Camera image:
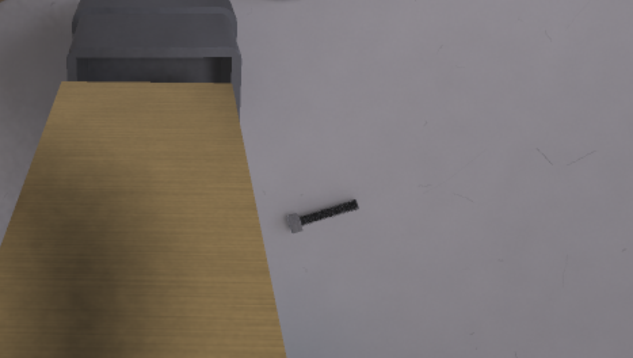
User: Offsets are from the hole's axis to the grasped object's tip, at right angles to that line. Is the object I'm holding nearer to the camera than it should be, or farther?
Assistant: It's nearer than it should be.

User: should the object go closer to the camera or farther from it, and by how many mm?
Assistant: farther from the camera, 3 mm

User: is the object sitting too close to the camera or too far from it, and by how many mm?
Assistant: too close to the camera, 3 mm

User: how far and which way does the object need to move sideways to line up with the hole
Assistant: 2 mm right

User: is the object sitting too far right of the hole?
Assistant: no

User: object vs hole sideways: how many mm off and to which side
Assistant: 2 mm, left
